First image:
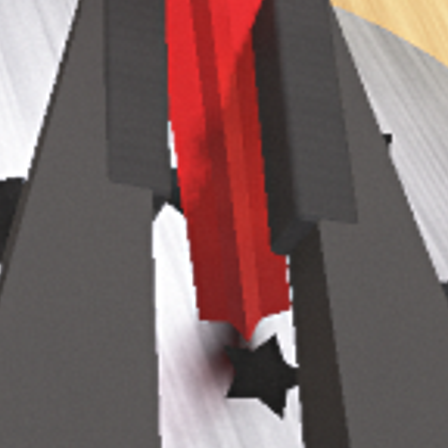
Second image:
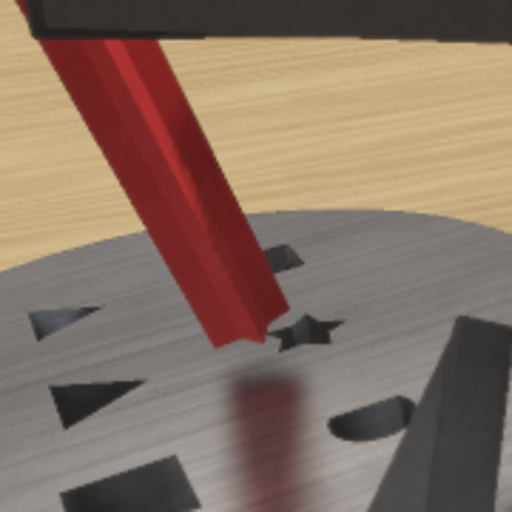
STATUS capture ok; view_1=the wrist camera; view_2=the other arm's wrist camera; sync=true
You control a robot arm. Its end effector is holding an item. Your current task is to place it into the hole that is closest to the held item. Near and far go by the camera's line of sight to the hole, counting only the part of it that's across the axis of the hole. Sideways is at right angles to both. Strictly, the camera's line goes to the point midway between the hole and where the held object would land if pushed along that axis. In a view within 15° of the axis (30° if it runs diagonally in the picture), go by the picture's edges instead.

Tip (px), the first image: [243, 303]
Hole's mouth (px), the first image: [263, 374]
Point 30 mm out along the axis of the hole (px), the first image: [307, 243]
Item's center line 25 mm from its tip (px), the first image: [228, 172]
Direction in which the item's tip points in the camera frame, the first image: [0.12, 0.85, 0.51]
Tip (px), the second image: [248, 322]
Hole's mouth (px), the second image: [305, 332]
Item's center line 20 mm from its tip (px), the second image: [196, 224]
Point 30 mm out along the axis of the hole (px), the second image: [263, 159]
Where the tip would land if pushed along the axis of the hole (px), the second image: [255, 350]
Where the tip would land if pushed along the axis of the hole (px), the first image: [237, 324]
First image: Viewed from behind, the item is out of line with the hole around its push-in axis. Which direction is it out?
Clockwise
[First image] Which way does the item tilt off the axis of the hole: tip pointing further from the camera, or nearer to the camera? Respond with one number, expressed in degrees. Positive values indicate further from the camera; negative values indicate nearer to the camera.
-3
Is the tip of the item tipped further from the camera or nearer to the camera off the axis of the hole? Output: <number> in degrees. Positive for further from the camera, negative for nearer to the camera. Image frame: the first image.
-3
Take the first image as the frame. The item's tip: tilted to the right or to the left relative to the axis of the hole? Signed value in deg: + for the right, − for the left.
16
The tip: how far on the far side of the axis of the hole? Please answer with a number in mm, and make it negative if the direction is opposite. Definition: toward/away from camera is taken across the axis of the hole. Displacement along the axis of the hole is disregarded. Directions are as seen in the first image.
6.3
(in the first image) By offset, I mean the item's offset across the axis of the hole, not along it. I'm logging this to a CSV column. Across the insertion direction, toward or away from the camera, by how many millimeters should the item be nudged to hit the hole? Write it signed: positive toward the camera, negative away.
6.3
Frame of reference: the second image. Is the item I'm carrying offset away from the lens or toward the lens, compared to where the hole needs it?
It's offset toward the lens.
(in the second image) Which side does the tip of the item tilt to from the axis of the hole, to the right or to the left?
Right
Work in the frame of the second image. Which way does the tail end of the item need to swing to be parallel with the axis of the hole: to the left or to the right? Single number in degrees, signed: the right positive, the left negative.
10
